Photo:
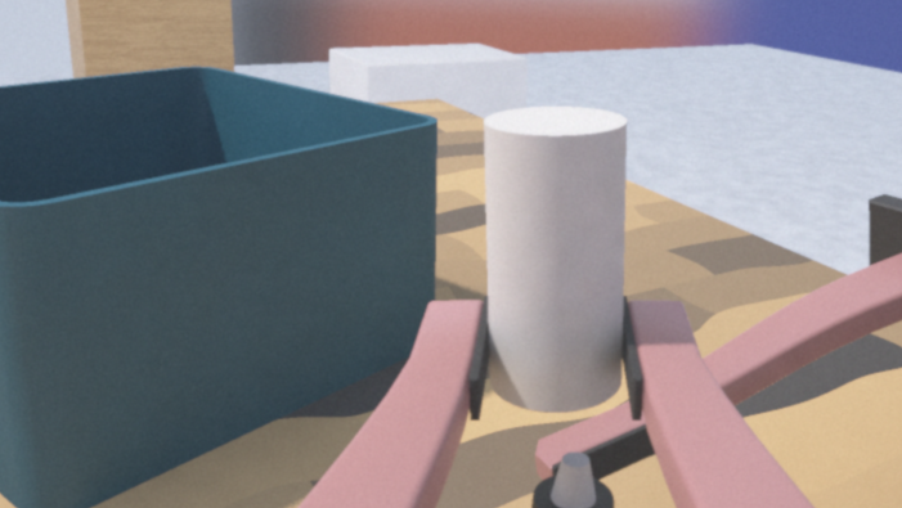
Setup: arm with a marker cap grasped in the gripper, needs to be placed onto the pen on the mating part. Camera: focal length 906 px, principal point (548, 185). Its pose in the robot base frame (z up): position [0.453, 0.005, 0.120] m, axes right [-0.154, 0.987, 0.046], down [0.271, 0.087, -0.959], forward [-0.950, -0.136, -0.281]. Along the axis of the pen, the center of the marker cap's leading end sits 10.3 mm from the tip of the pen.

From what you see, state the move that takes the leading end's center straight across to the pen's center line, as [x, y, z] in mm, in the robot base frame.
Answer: [1.7, 3.5, 0.0]
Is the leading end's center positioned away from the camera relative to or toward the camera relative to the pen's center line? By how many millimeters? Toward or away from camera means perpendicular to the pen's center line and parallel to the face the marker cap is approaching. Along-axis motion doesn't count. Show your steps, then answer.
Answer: Leading end at (555, 380), pen at (575, 459)
Gap along the axis ≈ 10.3 mm
Pushed straight on, it lands at (552, 449)
Its miss has a component of 8.8 px away from the camera
Scale that way ≈ 4.21 px/mm
Offset = 8.8 / 4.21 = 2.1 mm
Answer: away, 2.1 mm
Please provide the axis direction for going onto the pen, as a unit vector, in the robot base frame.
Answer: [0.00, 0.00, -1.00]
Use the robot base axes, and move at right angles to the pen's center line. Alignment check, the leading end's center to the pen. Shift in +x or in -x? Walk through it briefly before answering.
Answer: Move right ≈ 3.2 mm, along [-0.11, 0.99, 0.00]
Move away from the camera ≈ -2.1 mm, along [-0.99, -0.11, 0.00]
x: 3.2 × -0.11 + -2.1 × -0.99 = 1.7 mm
Answer: +x
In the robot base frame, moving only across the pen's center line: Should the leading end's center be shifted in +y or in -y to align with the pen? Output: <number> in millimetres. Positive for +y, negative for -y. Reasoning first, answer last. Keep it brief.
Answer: Move right ≈ 3.2 mm, along [-0.11, 0.99, 0.00]
Move away from the camera ≈ -2.1 mm, along [-0.99, -0.11, 0.00]
y: 3.2 × 0.99 + -2.1 × -0.11 = 3.4 mm
Answer: +3.4
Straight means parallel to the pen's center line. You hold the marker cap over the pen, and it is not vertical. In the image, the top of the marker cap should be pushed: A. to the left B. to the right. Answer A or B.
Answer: B
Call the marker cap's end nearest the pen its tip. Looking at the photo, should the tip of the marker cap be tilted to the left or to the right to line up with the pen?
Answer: To the left.
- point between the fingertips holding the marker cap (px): (555, 313)
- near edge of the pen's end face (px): (575, 467)
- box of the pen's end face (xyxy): [562, 451, 589, 467]
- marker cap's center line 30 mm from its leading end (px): (555, 160)
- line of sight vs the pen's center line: 57°
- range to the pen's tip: 12.6 cm
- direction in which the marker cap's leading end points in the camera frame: [0.00, 0.96, 0.27]
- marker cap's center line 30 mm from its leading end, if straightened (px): (567, 161)
